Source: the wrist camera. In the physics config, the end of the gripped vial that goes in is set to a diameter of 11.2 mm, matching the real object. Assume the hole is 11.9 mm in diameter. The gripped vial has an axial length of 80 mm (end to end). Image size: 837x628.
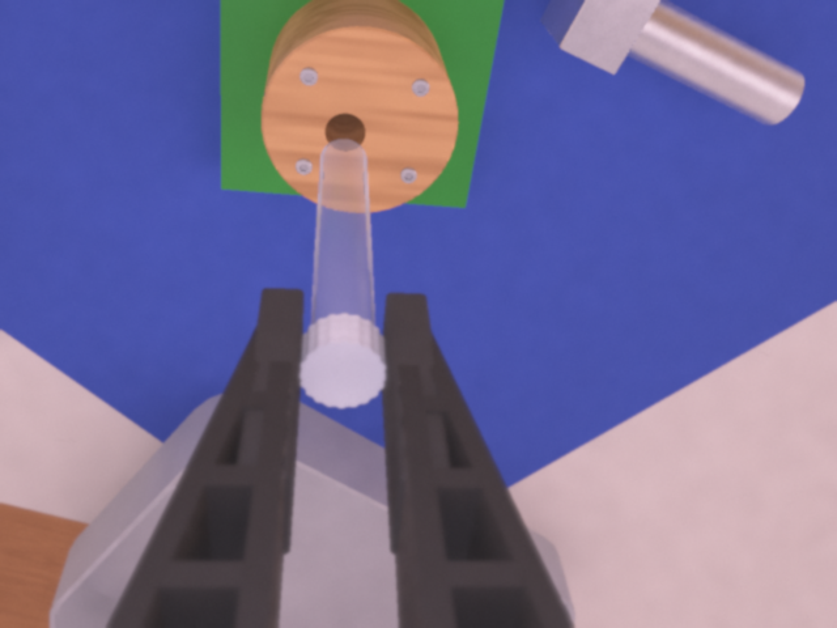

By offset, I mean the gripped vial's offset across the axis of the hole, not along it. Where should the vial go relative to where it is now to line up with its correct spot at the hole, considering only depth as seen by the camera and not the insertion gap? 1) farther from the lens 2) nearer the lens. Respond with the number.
1
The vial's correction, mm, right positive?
1 mm
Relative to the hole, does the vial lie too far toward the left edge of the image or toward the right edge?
It lies too far toward the left edge.
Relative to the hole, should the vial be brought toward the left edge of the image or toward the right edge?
It should be brought toward the right edge.
